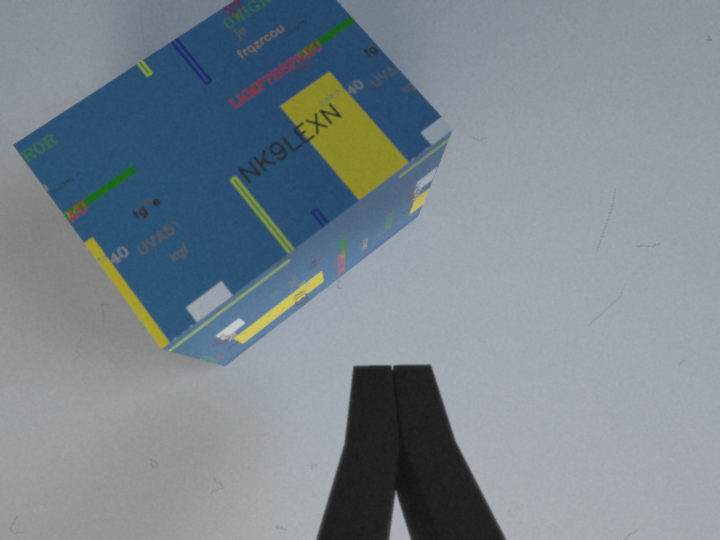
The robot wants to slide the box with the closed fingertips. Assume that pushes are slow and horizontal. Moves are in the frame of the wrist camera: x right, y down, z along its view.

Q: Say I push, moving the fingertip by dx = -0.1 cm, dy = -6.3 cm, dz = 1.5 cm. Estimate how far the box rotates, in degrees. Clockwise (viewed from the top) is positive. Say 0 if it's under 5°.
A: -25
